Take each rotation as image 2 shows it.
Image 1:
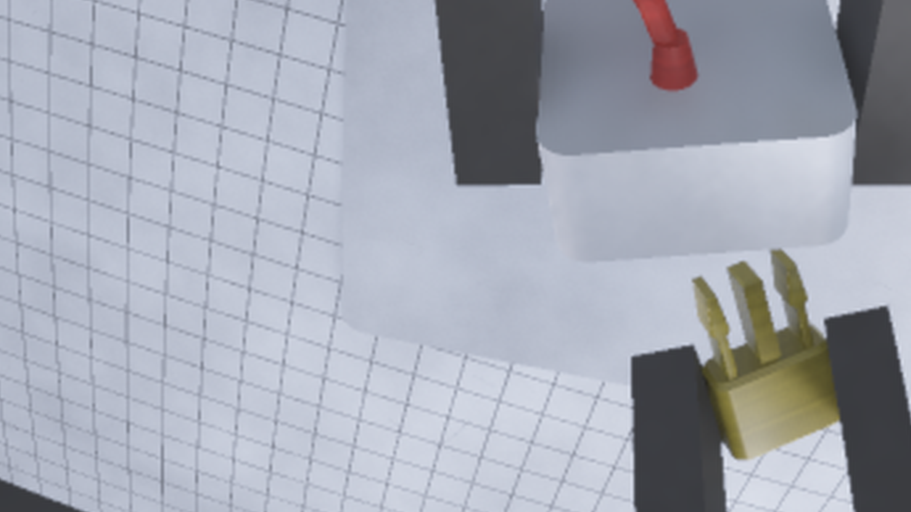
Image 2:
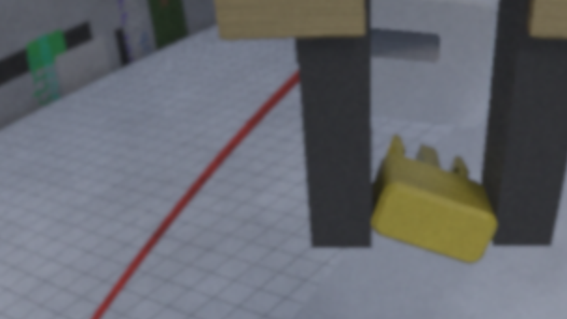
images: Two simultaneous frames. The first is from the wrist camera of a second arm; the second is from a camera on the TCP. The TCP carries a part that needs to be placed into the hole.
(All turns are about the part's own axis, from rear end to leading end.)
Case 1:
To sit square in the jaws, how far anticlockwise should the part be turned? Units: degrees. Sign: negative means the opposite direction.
+20.0

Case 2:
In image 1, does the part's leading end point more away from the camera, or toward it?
Toward

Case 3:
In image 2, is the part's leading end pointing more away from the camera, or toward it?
Away
